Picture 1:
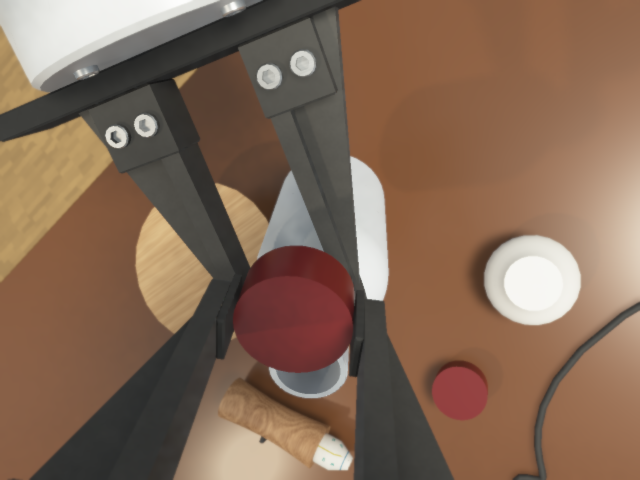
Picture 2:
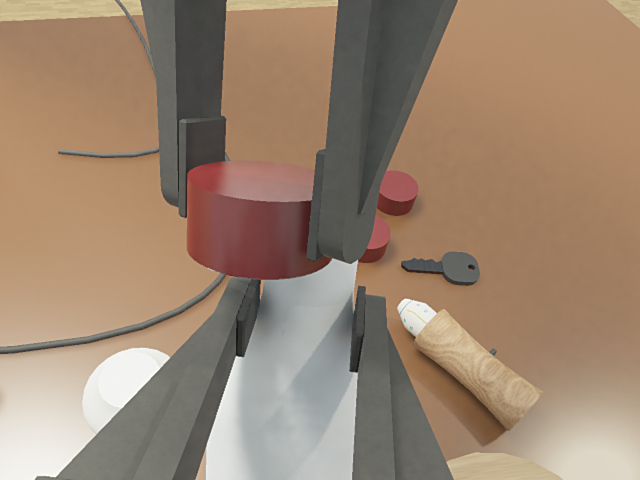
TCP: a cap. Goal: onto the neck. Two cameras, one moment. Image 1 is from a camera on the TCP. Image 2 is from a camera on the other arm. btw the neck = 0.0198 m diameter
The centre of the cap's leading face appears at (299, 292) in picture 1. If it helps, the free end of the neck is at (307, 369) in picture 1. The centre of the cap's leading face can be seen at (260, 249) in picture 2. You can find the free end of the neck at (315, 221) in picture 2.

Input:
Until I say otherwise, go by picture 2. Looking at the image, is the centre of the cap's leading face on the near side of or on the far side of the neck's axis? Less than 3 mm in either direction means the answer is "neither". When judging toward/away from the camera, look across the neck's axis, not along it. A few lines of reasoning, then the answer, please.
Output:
Picture 2: leading end at (260, 249), neck at (315, 221)
Picture 1: leading end at (299, 292), neck at (307, 369)
Let g be the gap along the axis, d the offset away from picture 2's camera, and s the offset to the right in picture 2
s ≈ -9.8 mm
In picture 2 it looks -5.7 mm out along the axis: 0.95 g + 0.33 d + 0.01 s = -5.7
In picture 1 it looks -4.4 mm across the axis (right is positive): 0.56 d - 0.83 s = -4.4
Solving: g = 1.9 mm, d = -22.4 mm
=> Near side

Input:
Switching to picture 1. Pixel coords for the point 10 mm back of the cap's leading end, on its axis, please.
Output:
(294, 319)

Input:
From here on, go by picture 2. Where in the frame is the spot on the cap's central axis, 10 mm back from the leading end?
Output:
(264, 193)

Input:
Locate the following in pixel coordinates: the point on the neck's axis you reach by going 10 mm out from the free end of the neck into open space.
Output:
(320, 175)

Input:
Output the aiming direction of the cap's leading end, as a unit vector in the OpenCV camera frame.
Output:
[-0.10, 0.93, 0.35]

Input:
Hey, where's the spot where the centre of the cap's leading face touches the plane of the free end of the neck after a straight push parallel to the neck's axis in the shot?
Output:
(260, 259)

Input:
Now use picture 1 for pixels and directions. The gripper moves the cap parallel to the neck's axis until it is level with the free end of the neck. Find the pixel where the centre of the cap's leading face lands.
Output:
(300, 288)
